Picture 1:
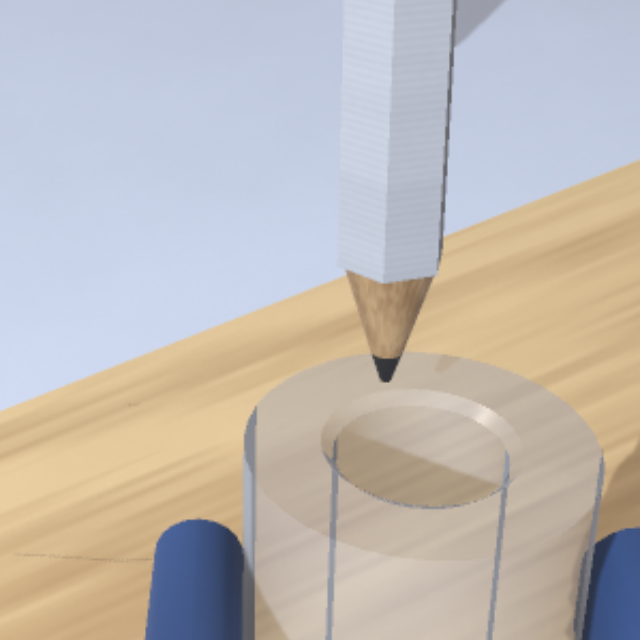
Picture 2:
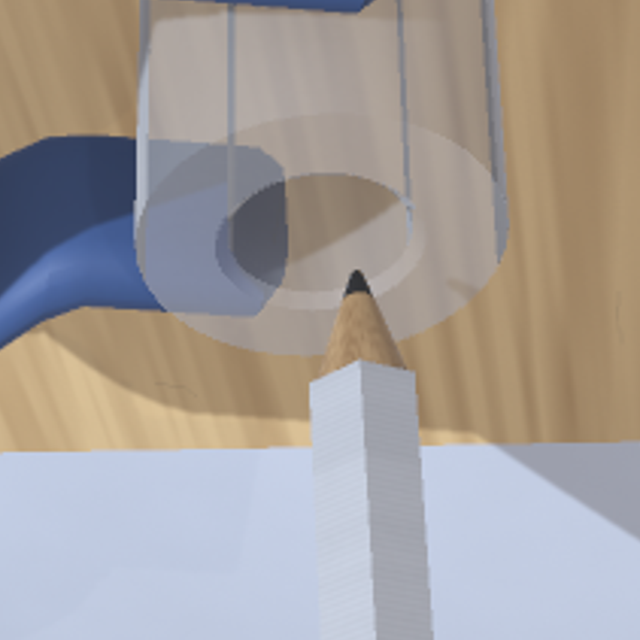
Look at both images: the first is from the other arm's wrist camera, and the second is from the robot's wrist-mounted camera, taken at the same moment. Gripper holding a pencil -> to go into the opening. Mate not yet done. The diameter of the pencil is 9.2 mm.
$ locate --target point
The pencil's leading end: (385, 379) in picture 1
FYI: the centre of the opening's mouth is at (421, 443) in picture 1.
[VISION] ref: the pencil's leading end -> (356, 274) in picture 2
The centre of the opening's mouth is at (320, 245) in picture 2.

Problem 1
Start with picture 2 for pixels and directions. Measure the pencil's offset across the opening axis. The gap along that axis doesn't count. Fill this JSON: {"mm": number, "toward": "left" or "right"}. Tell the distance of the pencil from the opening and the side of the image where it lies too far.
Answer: {"mm": 3, "toward": "right"}

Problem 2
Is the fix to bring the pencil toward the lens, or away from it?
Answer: Away from the lens, 2 mm.

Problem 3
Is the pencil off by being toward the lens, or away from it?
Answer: Toward the lens, 2 mm.

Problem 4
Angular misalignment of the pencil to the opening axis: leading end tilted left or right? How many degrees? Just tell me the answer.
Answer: 1 deg left
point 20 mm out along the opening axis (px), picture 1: (436, 229)
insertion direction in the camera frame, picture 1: [0.00, 0.91, 0.42]
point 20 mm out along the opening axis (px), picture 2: (324, 456)
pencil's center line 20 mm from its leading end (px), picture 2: (369, 492)
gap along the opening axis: 5 mm
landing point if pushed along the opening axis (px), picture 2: (354, 223)
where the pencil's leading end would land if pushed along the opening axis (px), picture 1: (382, 429)
